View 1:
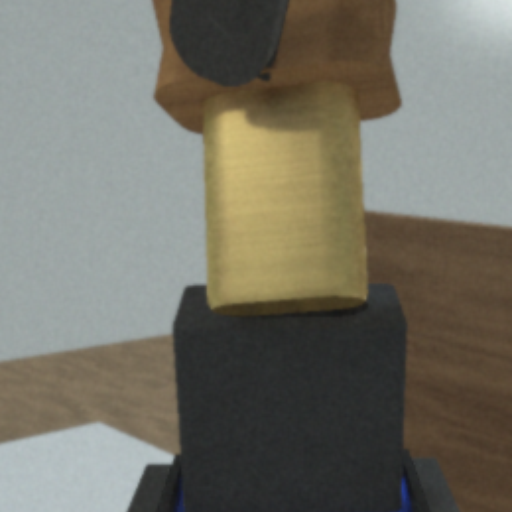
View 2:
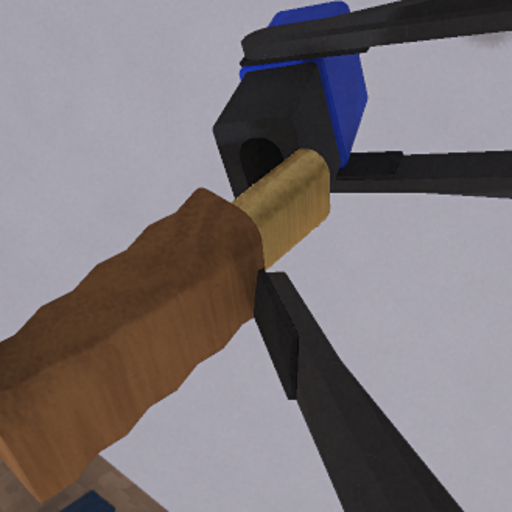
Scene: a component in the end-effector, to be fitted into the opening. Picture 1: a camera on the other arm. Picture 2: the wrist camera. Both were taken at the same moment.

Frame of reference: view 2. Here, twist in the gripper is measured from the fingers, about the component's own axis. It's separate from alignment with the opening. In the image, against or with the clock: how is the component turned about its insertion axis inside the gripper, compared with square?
against the clock

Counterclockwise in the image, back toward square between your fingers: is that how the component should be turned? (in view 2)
No

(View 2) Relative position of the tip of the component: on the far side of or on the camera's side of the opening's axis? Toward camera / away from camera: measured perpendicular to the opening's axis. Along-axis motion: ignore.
camera's side

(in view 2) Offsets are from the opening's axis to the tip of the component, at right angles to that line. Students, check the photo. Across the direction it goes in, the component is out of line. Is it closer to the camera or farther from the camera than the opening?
Closer

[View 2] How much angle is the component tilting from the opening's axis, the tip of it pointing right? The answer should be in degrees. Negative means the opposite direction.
24

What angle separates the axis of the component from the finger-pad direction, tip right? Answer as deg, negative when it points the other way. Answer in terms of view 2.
50

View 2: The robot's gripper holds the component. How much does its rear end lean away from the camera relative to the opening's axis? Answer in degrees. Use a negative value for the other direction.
18

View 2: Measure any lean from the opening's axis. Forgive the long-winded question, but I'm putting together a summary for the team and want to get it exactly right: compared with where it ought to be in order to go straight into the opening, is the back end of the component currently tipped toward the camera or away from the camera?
Away

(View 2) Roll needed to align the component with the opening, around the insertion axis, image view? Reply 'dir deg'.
ccw 15

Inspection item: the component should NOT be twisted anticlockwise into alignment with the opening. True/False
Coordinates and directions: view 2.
False
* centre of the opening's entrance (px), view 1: (290, 305)
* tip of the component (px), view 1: (287, 306)
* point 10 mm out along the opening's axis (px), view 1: (289, 225)
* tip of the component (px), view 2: (314, 183)
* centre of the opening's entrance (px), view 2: (266, 177)
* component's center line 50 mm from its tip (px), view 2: (127, 337)
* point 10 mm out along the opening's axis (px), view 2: (254, 204)
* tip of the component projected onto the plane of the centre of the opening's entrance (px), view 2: (317, 173)
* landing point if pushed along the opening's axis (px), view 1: (288, 335)
